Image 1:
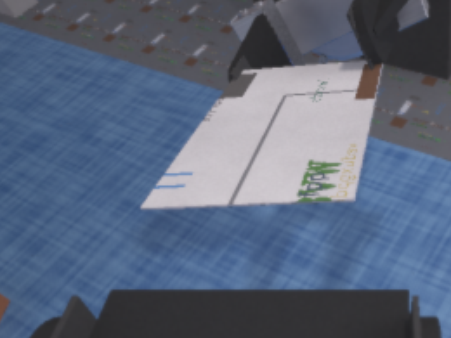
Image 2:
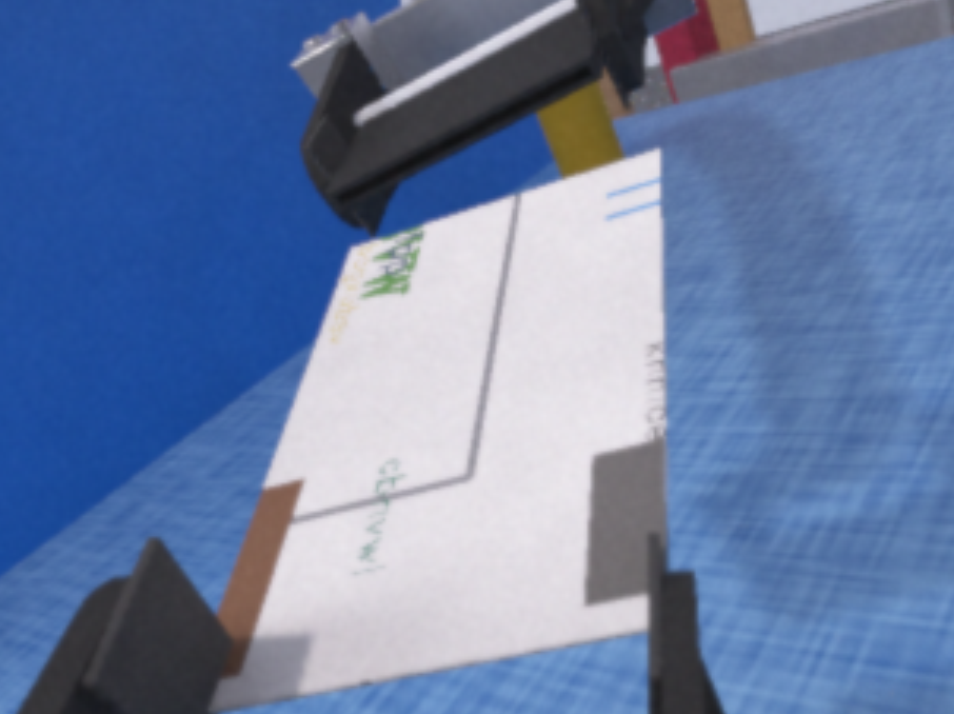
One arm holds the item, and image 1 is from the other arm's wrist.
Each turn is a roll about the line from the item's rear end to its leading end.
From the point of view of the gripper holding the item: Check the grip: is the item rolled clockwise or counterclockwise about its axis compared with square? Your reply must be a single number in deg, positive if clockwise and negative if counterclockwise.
-18
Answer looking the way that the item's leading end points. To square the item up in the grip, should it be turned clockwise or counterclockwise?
clockwise
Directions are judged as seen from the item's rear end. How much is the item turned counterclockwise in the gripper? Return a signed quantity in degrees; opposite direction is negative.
+18
